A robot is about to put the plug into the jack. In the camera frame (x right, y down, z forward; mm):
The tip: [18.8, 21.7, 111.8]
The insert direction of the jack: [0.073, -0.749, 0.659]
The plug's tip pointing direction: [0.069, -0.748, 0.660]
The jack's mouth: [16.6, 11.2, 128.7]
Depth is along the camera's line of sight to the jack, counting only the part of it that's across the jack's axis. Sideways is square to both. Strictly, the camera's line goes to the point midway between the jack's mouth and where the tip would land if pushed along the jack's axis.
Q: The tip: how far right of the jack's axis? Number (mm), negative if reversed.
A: 4.2
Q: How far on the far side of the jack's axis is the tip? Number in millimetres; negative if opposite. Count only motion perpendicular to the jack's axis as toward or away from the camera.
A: -5.3
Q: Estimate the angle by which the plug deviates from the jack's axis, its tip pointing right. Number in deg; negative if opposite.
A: 0
